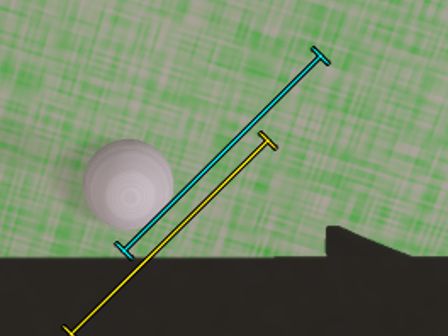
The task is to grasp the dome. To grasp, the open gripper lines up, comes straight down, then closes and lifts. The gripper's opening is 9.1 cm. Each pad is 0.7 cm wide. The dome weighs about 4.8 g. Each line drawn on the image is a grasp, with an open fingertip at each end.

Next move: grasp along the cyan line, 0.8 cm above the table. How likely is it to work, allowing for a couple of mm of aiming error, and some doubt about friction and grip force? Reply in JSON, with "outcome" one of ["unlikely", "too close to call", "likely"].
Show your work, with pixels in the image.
Open fingertips: (124, 250) and (320, 56)
Way in: clear.
The fingers overlap it by 0.5 cm from their tips.
They only catch its edge, so the first finger pushes it aside.
Answer: {"outcome": "unlikely"}
